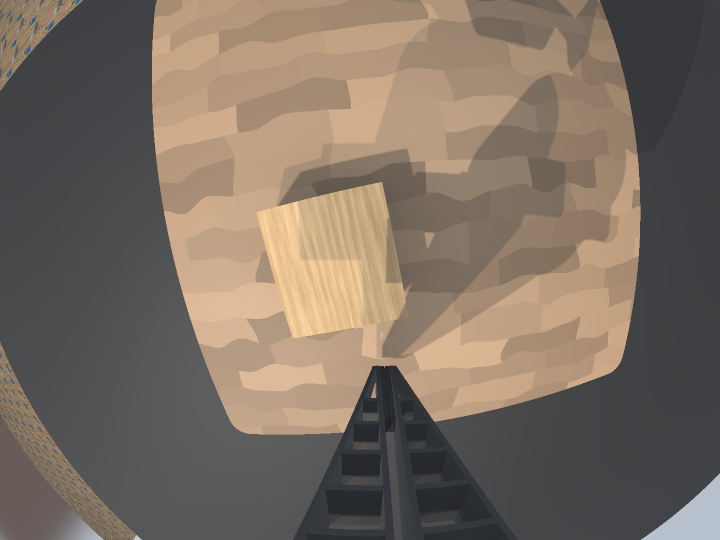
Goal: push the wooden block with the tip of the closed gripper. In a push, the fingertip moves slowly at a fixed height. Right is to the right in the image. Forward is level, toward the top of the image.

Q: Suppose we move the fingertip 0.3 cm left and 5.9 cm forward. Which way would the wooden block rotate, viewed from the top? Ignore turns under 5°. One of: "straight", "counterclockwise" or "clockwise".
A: counterclockwise

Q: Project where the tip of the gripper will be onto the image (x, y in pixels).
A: [381, 254]

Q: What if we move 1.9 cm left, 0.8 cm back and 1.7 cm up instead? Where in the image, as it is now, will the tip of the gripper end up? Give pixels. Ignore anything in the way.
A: [344, 406]

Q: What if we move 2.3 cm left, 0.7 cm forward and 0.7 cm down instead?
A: [338, 352]

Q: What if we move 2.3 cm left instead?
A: [337, 372]

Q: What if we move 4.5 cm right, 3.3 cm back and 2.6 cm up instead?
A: [472, 448]
